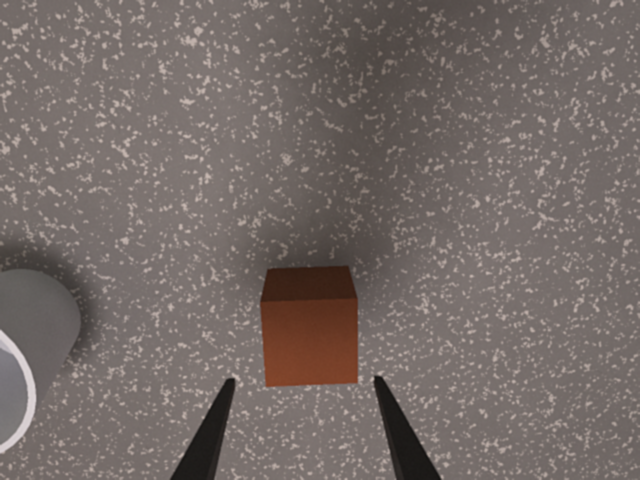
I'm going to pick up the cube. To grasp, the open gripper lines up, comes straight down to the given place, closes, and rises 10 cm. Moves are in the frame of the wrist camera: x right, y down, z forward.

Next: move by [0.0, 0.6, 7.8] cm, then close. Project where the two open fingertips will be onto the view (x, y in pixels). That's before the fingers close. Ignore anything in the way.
[261, 350] and [358, 349]

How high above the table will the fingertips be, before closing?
2.8 cm

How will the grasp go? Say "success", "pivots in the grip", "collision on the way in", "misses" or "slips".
success
